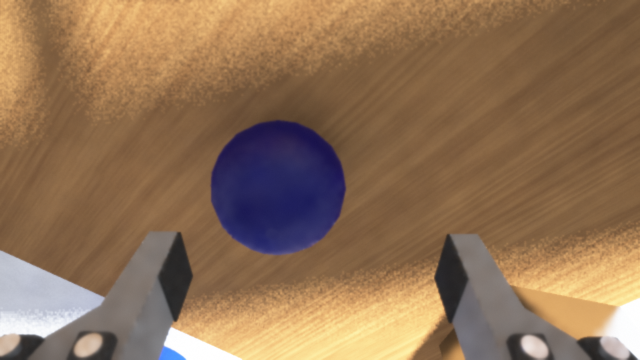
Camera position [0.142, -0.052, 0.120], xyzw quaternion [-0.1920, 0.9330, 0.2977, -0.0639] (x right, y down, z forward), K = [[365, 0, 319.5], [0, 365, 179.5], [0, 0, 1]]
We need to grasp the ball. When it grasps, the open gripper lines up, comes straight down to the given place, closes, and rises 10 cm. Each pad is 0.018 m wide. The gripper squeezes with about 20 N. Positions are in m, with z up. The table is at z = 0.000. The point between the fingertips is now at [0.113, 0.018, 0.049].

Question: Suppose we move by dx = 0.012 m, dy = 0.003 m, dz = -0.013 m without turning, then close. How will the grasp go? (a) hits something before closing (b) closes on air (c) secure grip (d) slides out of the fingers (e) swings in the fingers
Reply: d
